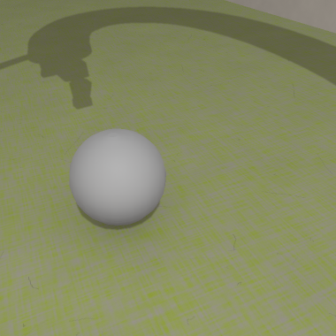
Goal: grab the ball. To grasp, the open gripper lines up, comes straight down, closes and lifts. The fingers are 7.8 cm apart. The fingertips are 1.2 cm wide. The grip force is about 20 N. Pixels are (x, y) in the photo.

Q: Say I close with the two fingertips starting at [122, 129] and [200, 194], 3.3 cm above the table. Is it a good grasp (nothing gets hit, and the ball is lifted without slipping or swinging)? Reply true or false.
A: false
